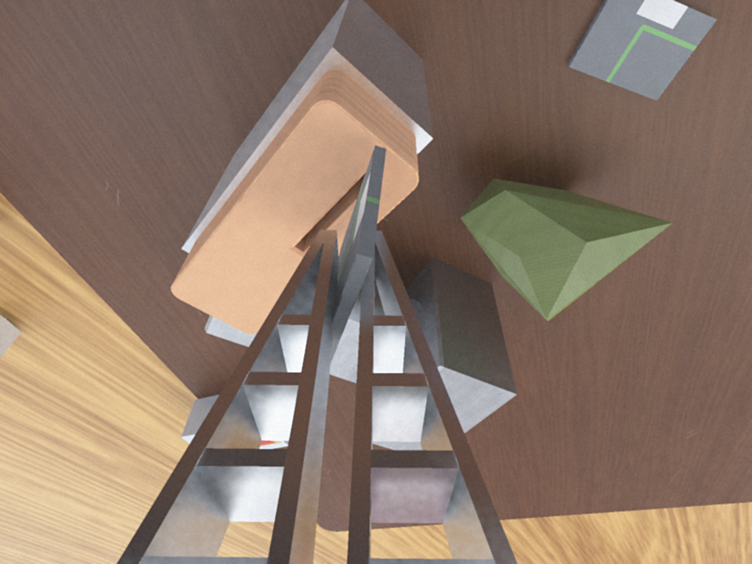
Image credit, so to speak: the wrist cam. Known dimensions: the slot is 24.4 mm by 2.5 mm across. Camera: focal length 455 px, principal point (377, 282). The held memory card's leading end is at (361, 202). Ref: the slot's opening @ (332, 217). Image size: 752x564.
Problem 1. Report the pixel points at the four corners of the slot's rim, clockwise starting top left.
(365, 174), (375, 181), (303, 254), (293, 248)
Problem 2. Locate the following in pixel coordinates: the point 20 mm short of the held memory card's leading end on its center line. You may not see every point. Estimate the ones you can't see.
(350, 266)
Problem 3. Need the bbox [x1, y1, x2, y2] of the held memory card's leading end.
[340, 144, 386, 250]
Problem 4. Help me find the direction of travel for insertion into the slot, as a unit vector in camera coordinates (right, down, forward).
[0.03, -0.68, 0.74]
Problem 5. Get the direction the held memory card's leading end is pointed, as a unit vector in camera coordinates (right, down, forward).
[0.07, -0.65, 0.75]
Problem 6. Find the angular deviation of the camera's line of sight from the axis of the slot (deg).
35
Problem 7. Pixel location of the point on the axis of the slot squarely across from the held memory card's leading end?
(331, 223)
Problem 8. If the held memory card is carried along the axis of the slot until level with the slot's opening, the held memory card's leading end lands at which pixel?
(362, 195)
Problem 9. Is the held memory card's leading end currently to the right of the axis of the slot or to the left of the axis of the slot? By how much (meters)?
0.005 m right
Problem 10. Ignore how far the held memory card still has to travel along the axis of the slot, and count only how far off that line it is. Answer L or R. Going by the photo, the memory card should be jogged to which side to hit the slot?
L
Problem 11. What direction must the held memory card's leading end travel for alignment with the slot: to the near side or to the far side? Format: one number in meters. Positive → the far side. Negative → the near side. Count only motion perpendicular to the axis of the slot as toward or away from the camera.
+0.006
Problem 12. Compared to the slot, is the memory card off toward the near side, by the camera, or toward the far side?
Toward the near side, 6 mm.
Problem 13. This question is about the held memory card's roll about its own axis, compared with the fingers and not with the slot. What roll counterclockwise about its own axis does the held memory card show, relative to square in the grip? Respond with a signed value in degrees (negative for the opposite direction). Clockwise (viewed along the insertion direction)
-17
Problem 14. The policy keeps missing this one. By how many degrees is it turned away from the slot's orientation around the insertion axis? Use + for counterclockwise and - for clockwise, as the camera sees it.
24°
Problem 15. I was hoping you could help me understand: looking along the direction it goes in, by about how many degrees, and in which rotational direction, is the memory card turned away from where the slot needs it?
24° counterclockwise
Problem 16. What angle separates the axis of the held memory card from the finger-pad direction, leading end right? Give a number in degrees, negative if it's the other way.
+4
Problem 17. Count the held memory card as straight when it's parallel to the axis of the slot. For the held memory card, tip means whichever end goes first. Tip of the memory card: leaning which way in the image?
Right
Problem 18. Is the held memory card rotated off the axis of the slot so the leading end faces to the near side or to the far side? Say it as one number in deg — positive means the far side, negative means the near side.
+1
